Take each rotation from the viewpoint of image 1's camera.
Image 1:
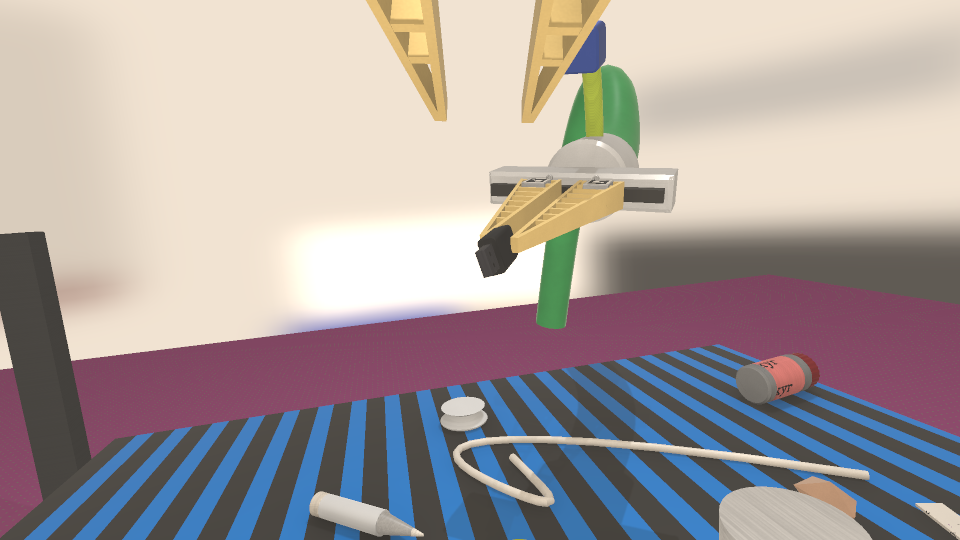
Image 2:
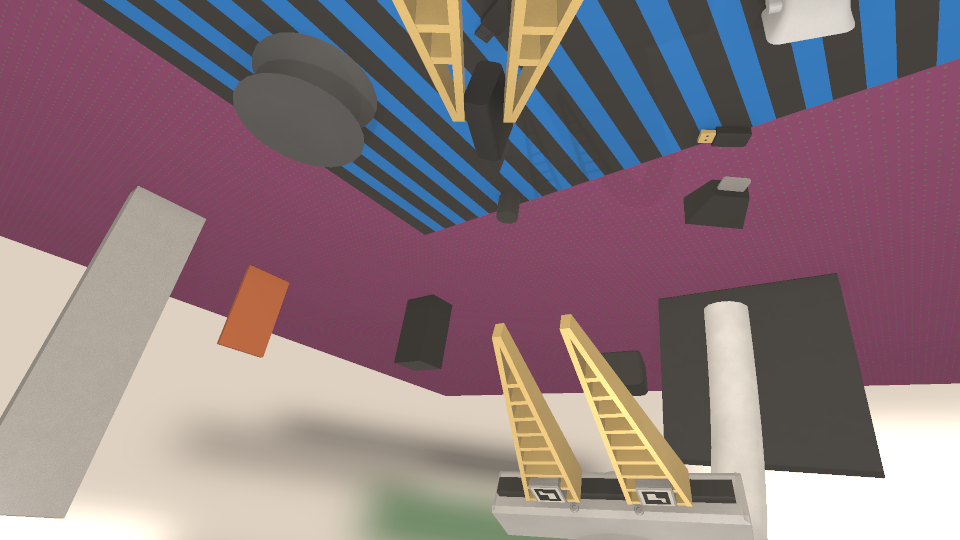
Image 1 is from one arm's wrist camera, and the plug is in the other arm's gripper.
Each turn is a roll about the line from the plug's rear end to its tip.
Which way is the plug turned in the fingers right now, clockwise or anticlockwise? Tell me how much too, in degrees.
Anticlockwise, 18 degrees
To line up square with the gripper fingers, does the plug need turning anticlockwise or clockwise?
Clockwise
